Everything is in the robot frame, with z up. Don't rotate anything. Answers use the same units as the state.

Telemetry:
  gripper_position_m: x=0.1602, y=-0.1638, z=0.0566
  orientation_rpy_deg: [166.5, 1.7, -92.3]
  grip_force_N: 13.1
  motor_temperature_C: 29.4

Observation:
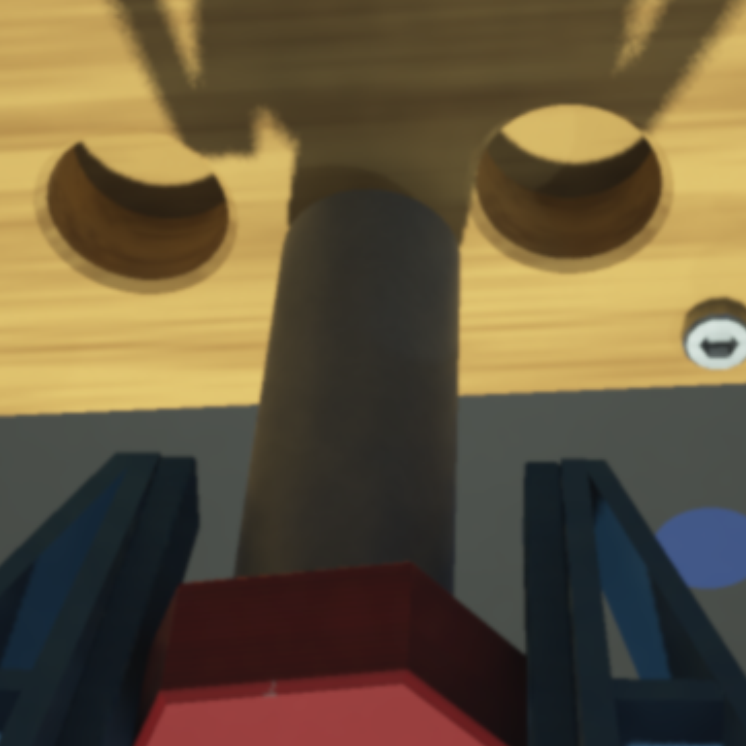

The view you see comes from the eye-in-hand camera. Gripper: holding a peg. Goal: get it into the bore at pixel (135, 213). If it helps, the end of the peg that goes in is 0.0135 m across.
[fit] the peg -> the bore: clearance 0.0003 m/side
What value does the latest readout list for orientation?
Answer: [166.5, 1.7, -92.3]

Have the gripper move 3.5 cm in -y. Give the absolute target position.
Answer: x=0.1602, y=-0.1988, z=0.0566

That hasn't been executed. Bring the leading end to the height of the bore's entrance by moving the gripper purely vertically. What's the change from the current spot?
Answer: x=0.0000, y=0.0000, z=-0.0030
